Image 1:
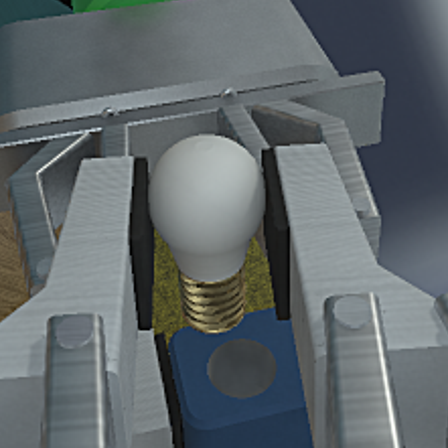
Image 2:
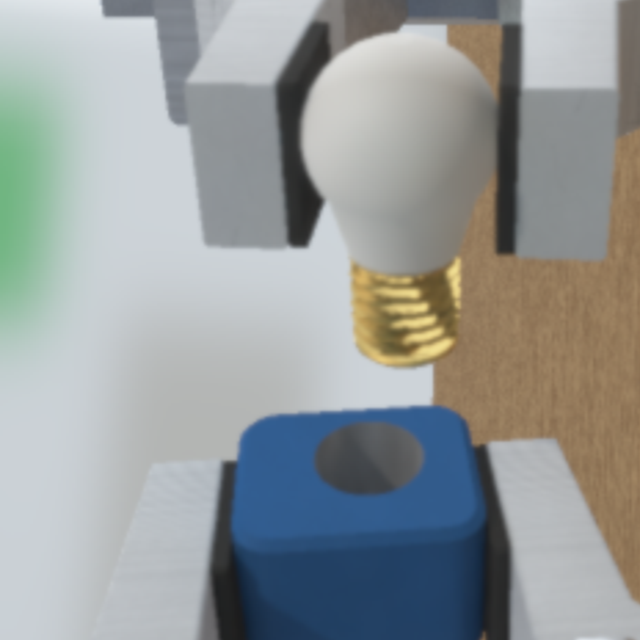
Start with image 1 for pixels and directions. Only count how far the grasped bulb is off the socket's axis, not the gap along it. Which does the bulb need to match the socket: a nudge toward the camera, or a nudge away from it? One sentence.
It needs a nudge away from the camera.
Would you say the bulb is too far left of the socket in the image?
Yes
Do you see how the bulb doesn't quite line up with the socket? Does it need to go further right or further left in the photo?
It needs to go further right.
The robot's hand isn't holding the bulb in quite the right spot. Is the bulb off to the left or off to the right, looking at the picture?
It's off to the left.
